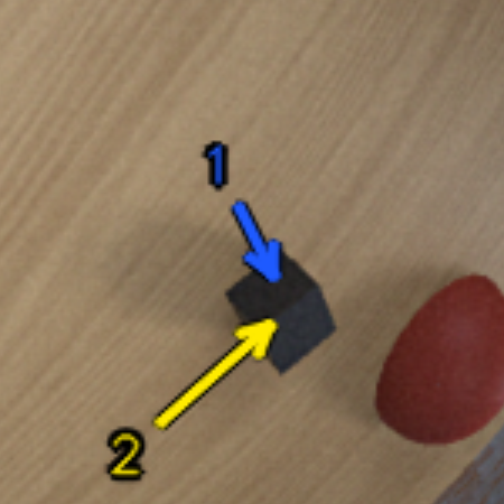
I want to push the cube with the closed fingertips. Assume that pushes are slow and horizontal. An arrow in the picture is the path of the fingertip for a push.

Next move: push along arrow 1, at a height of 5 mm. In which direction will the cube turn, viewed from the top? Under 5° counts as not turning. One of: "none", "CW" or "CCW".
CW
